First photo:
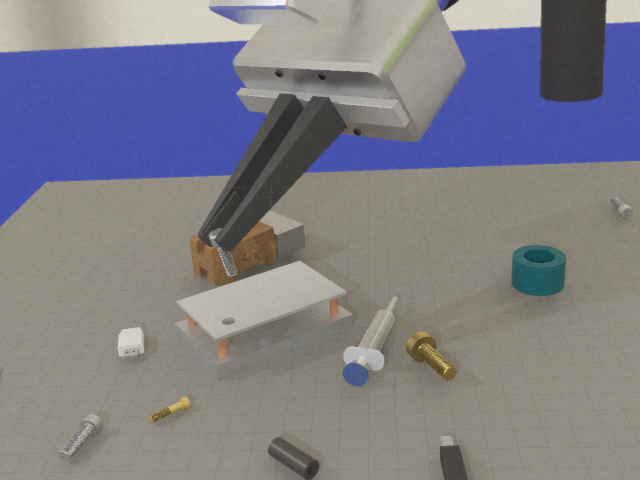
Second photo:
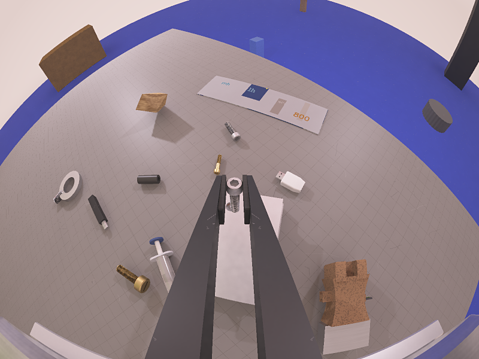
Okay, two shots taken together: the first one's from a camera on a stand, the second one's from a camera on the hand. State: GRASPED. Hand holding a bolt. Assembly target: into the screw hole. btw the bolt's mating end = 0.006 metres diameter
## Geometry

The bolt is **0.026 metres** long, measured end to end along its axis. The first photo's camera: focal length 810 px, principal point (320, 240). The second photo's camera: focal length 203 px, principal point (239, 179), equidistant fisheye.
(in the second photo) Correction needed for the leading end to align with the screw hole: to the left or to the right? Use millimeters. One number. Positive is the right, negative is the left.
-2.4
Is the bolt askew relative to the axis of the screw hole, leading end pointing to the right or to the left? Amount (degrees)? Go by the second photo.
8 deg left
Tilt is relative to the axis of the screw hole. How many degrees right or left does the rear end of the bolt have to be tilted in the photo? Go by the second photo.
8° left.
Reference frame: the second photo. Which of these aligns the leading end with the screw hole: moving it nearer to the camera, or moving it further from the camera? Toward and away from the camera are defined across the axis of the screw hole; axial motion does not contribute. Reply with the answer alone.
further
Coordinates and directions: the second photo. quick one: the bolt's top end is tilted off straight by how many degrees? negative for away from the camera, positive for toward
-11°
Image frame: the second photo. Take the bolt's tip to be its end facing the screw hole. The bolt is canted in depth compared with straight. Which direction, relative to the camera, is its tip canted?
Toward the camera
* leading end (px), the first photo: (232, 273)
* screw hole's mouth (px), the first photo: (228, 321)
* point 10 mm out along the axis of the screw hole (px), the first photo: (226, 304)
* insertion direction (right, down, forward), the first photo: [0.06, 0.91, 0.41]
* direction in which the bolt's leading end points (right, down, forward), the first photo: [0.26, 0.83, 0.49]
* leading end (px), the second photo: (235, 209)
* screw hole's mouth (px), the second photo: (230, 206)
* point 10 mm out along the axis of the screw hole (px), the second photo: (229, 201)
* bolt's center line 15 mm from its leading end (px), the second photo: (234, 195)
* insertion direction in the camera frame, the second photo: [0.07, 0.47, 0.88]
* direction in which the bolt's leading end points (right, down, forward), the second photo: [0.00, 0.66, 0.76]
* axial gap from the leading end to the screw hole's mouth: 22.6 mm
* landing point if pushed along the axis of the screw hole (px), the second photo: (237, 219)
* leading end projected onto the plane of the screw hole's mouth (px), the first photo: (237, 310)
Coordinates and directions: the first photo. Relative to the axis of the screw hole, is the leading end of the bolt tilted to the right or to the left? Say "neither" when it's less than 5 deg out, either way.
right
